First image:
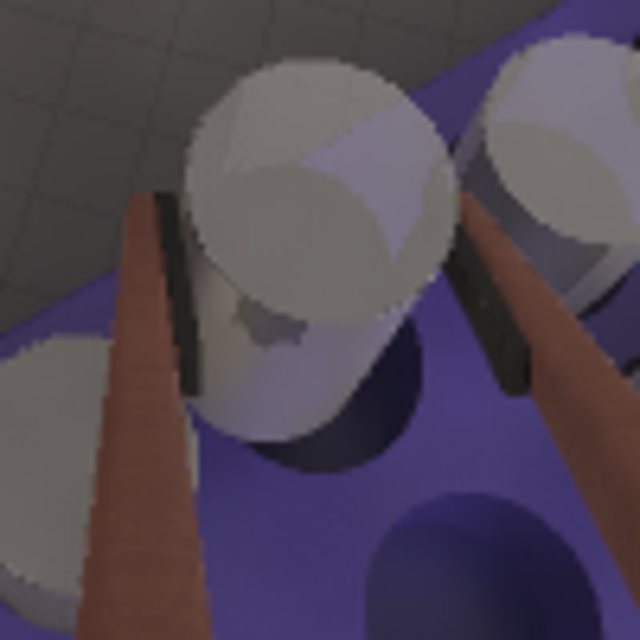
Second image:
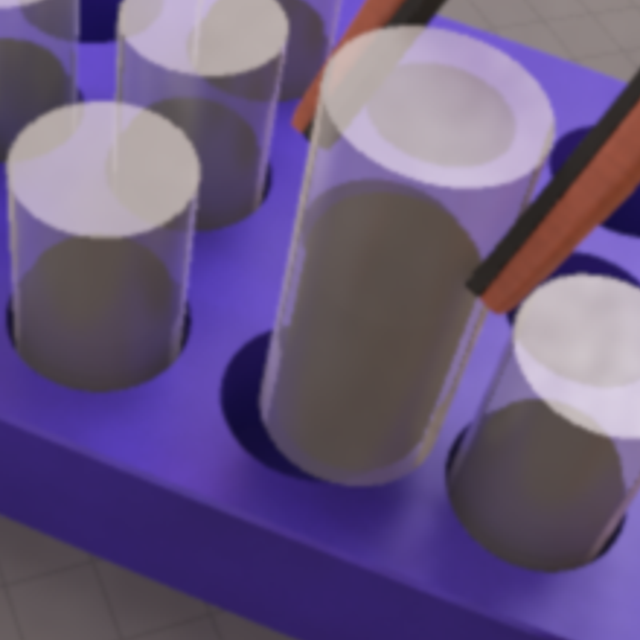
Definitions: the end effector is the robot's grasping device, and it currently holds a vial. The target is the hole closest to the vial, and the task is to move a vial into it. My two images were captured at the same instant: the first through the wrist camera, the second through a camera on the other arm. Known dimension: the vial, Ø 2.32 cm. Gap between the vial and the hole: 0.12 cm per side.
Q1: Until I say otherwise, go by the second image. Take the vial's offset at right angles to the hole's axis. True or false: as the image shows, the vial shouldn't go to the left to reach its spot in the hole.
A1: False
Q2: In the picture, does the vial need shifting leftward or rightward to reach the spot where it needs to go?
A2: It needs shifting leftward.
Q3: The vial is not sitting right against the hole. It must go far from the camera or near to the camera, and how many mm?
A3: Far from the camera, by 4.7 mm.
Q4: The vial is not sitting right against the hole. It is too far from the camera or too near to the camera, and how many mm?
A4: Too near to the camera, by 4.7 mm.
